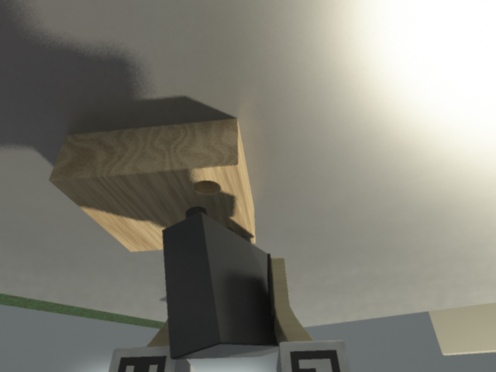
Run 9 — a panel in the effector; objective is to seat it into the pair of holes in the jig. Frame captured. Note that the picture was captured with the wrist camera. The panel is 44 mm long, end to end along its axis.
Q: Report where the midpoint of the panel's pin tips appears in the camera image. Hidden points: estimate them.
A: (221, 226)
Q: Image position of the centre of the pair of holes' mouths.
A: (217, 212)
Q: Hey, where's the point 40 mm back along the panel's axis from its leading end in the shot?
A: (241, 337)
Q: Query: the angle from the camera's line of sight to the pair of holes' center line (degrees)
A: 62°
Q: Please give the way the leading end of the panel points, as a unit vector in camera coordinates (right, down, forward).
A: [-0.21, -0.81, 0.55]
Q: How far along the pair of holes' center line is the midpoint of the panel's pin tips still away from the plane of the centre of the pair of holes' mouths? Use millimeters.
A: 2.5 mm
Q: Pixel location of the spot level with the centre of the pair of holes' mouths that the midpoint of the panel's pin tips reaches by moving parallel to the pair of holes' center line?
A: (221, 221)
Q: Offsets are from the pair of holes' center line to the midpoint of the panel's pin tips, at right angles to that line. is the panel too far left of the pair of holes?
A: no
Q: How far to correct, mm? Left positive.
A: 1.8 mm
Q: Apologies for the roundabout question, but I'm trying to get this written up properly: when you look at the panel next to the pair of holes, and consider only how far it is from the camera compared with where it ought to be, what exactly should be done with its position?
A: Move it closer to the camera
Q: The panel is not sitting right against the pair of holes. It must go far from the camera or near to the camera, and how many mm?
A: Near to the camera, by 6.9 mm.
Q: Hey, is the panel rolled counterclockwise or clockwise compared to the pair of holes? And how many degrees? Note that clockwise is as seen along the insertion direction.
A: counterclockwise, 21°
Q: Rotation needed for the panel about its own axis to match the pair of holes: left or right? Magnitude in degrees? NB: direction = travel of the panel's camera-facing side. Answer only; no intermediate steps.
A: right, 21°
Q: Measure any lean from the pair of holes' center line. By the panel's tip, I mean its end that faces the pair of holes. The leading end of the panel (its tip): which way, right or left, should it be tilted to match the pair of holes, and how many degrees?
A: Right, 10°
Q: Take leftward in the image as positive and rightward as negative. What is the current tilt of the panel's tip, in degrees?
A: 10°
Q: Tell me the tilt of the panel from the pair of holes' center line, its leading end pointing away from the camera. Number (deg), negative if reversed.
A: 2
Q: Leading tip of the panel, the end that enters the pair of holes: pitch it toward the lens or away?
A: Toward the lens
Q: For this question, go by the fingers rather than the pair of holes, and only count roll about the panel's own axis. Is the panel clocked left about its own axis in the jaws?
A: yes
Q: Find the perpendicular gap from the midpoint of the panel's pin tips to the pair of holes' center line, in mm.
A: 7.2 mm
